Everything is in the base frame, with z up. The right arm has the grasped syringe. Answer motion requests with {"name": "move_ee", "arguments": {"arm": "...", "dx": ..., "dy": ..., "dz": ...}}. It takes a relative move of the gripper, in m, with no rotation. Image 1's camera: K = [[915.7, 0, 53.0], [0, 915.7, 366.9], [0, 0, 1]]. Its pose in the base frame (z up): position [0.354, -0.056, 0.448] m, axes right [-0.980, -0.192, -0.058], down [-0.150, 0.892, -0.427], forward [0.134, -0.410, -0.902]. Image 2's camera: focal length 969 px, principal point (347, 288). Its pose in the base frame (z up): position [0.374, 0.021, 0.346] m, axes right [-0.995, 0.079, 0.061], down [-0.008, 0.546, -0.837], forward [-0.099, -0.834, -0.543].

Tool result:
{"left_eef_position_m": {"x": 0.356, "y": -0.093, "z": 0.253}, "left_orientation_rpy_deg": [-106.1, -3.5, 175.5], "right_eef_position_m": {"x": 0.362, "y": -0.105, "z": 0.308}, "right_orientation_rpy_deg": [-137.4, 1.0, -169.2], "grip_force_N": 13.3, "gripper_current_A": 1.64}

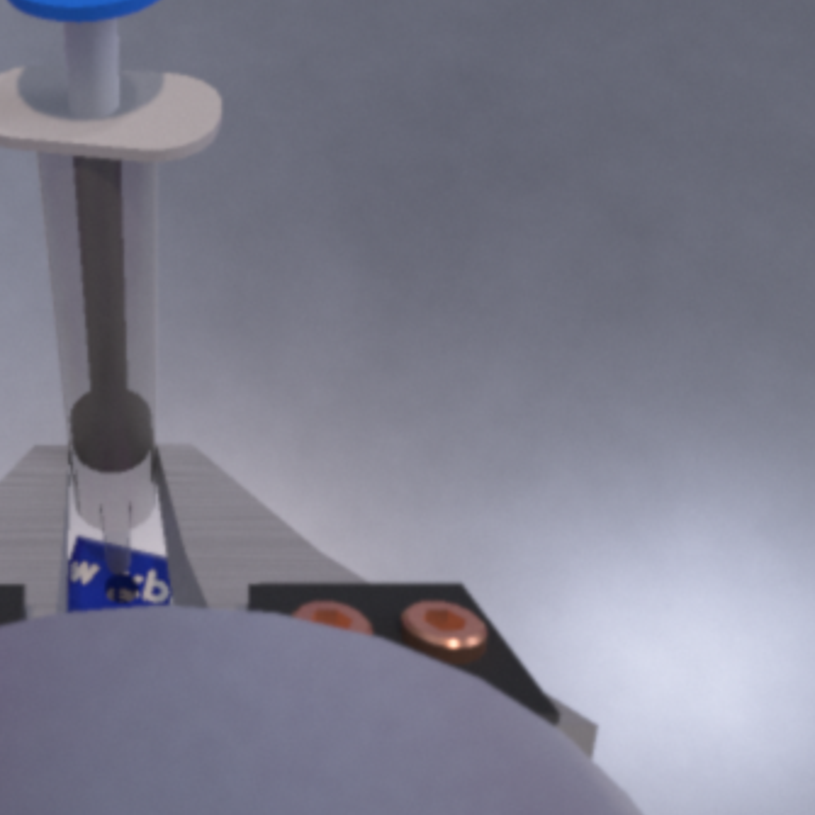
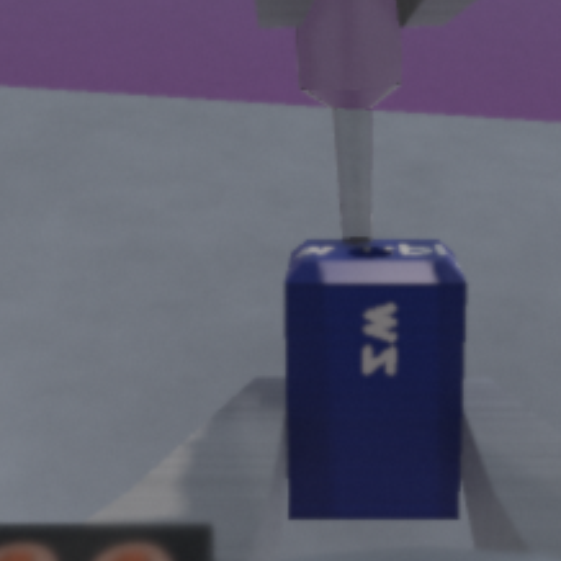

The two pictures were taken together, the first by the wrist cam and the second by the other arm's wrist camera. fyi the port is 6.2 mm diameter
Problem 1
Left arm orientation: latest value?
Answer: [-106.1, -3.5, 175.5]
